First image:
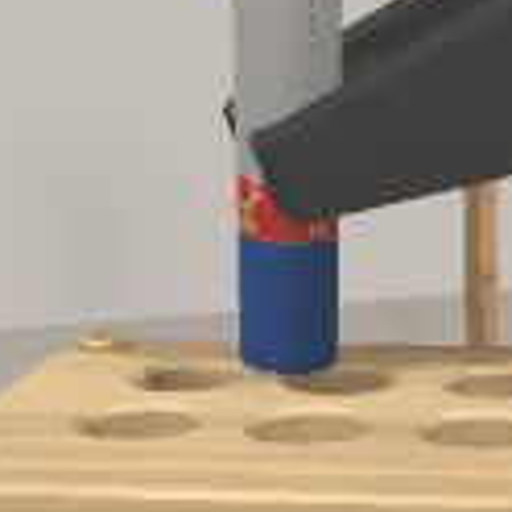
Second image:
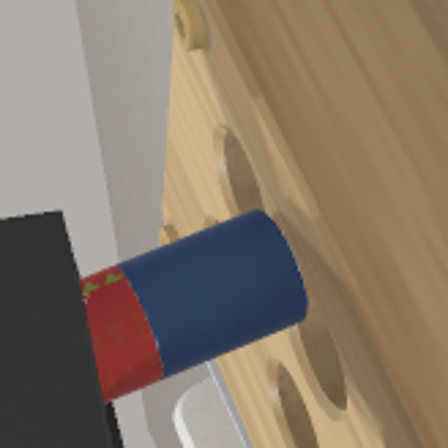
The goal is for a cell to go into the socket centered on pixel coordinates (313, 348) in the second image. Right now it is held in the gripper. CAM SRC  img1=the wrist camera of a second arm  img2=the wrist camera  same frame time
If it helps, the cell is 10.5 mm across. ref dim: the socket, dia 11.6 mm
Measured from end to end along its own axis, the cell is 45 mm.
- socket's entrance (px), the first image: [342, 378]
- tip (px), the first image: [289, 361]
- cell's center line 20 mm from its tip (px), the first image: [288, 165]
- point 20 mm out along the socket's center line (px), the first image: [331, 175]
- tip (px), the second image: [282, 263]
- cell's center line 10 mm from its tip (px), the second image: [176, 306]
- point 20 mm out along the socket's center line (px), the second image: [93, 418]
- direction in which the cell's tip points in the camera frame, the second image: [0.92, -0.36, 0.15]
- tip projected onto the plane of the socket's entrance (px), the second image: [287, 261]
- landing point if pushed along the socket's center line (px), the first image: [289, 367]

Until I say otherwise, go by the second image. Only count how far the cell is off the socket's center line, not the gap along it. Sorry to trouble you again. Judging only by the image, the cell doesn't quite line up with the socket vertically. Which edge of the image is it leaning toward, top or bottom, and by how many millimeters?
Top, 7.7 mm

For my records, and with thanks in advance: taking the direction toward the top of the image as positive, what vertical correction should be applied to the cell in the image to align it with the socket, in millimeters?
-7.7 mm

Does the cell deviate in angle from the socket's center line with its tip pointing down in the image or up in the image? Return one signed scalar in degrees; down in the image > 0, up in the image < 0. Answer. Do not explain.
-4.7

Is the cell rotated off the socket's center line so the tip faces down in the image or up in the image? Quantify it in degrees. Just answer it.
4.7° up

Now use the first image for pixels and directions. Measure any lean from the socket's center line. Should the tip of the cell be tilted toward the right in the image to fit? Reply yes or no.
yes

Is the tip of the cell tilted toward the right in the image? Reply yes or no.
no
